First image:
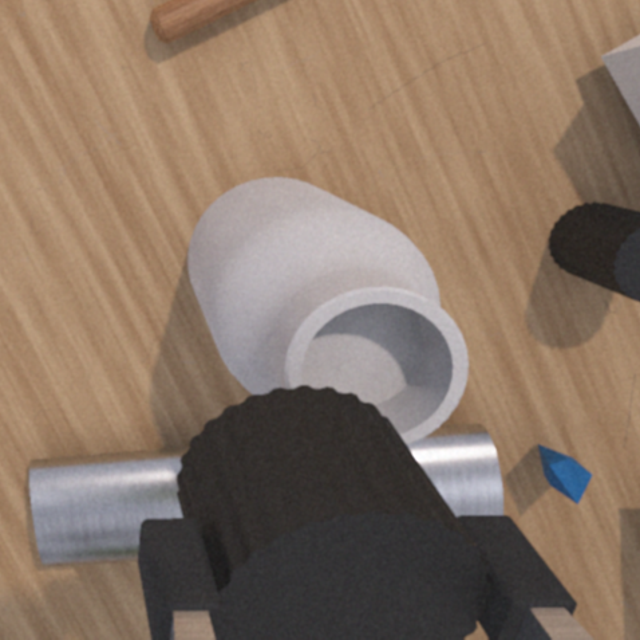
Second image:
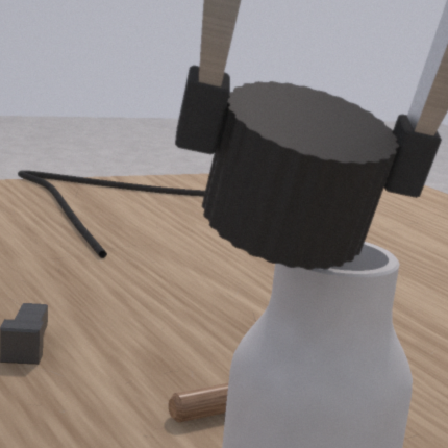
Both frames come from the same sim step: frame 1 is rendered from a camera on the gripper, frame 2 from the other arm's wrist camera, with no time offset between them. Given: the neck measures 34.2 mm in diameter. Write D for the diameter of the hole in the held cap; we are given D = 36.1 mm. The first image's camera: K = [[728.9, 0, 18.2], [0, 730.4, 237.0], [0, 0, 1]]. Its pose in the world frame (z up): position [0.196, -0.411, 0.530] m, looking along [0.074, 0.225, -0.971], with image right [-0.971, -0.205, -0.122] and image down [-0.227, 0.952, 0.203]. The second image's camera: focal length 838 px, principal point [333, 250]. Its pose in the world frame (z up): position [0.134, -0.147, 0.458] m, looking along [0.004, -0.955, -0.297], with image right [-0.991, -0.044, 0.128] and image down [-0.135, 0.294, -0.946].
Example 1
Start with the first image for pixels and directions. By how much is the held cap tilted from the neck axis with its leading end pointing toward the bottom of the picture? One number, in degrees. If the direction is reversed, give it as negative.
-14
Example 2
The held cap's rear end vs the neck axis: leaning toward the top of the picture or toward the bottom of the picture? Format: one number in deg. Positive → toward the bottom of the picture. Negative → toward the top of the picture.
14
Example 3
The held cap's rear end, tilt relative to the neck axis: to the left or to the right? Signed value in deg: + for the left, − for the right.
-7
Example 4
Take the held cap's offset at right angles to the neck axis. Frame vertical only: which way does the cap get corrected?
Toward the top
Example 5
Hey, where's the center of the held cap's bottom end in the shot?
[287, 475]
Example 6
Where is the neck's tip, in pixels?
[376, 372]
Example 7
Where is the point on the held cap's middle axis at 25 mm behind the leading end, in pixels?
[341, 593]
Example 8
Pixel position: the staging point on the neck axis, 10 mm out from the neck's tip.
[395, 393]
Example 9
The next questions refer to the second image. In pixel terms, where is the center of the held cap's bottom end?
[284, 221]
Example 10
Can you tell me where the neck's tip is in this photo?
[338, 253]
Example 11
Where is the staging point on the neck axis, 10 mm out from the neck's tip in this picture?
[343, 218]
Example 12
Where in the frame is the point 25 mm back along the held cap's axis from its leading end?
[310, 131]
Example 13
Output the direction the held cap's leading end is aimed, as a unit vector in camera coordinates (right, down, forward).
[-0.28, 0.83, 0.49]
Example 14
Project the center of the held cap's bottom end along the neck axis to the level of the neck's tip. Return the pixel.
[278, 268]
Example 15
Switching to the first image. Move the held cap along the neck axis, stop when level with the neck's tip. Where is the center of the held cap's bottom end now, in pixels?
[273, 443]
